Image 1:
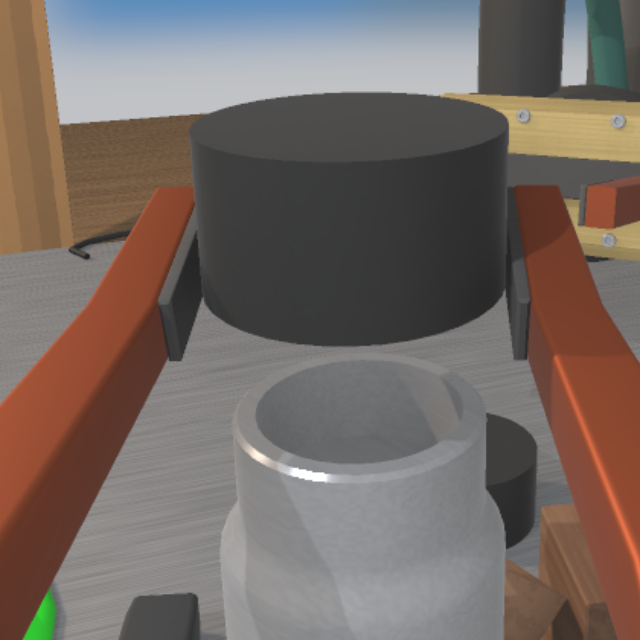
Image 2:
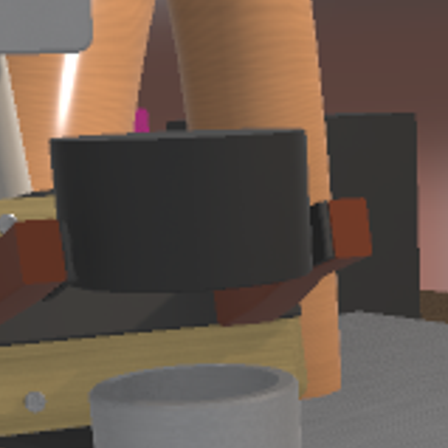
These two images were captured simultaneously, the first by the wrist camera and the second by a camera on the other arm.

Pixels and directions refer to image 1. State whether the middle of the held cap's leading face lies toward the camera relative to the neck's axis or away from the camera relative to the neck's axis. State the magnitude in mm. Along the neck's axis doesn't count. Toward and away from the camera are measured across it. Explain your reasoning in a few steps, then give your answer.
Image 1: leading end at (355, 282), neck at (360, 406)
Image 2: leading end at (189, 275), neck at (193, 383)
Let g be the gap along the axis, d the offset away from image 1's camera, and s the offset to the right in image 1
s ≈ -0.2 mm
In image 1 it looks 17.9 mm out along the axis: 0.87 g + 0.49 d = 17.9
In image 2 it looks 19.0 mm out along the axis: 0.98 g - 0.19 d - 0.07 s = 19.0
Solving: g = 19.7 mm, d = 1.6 mm
Answer: 1.6 mm away
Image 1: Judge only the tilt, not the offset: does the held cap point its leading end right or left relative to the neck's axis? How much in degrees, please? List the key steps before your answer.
Leading end at (355, 282)
20 mm back along its center line: (351, 149)
If it were straight, that would be at (351, 149)
The difference has a component of 0.1 px left
At about 7.15 px/mm, that's 0.1 / 7.15 = 0.0 mm
Its upper end leans asin(0.0 / 20) = 0° that way
Answer: 0°
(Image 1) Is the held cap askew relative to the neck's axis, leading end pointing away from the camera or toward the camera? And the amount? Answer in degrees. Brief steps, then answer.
Leading end at (355, 282)
20 mm back along its center line: (351, 149)
If it were straight, that would be at (351, 149)
The difference has a component of 0.0 px away from the camera
At about 1.73 px/mm, that's 0.0 / 1.73 = 0.0 mm
Its upper end leans asin(0.0 / 20) = 0° that way
Answer: 0°
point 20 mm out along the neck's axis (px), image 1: (356, 283)
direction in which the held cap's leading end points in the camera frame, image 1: [0.01, 0.95, 0.31]
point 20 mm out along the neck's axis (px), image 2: (185, 272)
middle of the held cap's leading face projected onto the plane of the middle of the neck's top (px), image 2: (197, 384)
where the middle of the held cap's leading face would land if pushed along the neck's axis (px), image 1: (358, 401)
